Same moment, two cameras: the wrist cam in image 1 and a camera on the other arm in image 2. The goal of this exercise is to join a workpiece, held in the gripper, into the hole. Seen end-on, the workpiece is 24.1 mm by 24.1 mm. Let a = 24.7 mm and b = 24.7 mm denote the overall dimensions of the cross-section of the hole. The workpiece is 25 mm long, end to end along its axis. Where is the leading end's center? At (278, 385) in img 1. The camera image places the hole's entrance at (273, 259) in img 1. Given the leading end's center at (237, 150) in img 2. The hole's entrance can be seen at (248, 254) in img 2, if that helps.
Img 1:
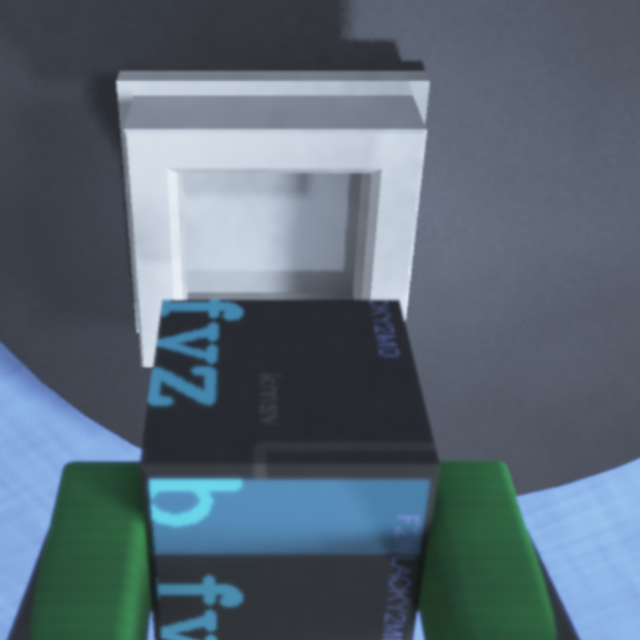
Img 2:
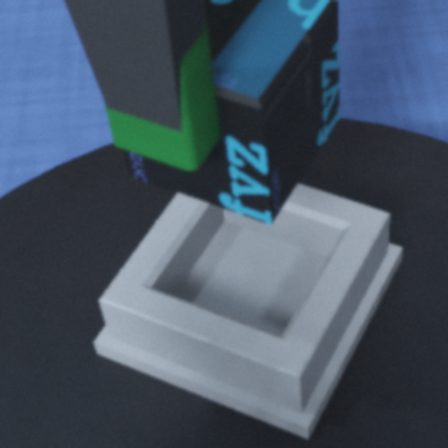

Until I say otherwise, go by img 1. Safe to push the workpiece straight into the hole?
Yes. It's lined up and straight, so slide it straight in.
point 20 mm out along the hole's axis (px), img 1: (277, 352)
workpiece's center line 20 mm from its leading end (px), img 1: (284, 529)
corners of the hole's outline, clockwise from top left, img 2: (219, 184), (343, 225), (281, 333), (150, 283)
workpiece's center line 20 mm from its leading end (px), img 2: (225, 51)
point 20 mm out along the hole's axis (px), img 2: (239, 175)
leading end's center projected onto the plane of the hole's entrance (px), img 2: (249, 254)
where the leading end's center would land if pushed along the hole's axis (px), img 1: (272, 259)
